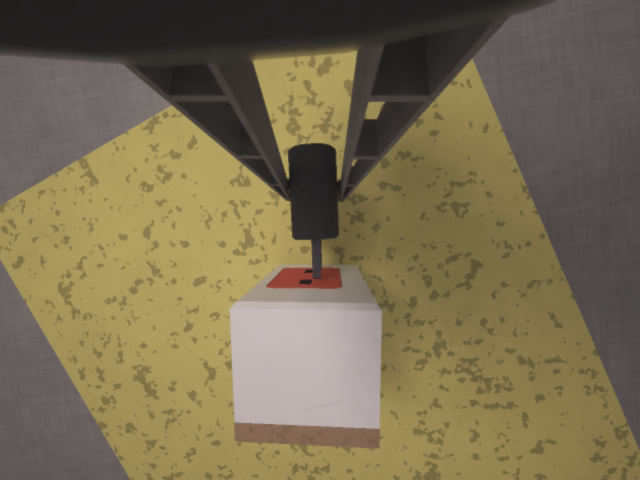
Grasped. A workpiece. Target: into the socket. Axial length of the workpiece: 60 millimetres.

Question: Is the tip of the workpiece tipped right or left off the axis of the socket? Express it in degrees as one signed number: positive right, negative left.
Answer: +2

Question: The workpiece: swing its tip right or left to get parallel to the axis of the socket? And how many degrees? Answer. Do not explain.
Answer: 2 degrees left

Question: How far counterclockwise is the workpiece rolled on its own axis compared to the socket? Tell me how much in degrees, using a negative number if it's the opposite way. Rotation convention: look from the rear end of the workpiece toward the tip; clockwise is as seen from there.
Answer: +2

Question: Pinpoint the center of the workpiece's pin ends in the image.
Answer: (318, 272)

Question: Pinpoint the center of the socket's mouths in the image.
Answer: (308, 276)

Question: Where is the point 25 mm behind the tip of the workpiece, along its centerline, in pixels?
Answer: (316, 225)

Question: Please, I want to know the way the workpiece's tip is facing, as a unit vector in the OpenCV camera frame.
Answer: [0.04, 1.00, 0.08]

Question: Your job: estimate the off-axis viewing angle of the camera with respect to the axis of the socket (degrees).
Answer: 76

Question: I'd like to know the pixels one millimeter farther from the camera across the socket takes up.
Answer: 0.5

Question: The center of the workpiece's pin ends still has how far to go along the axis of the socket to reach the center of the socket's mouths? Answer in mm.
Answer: 2.0 mm

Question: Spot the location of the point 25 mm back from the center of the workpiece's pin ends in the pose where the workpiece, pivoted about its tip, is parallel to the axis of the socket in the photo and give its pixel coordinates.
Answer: (317, 225)

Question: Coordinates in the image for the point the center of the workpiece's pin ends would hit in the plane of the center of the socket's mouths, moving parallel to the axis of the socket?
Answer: (318, 276)
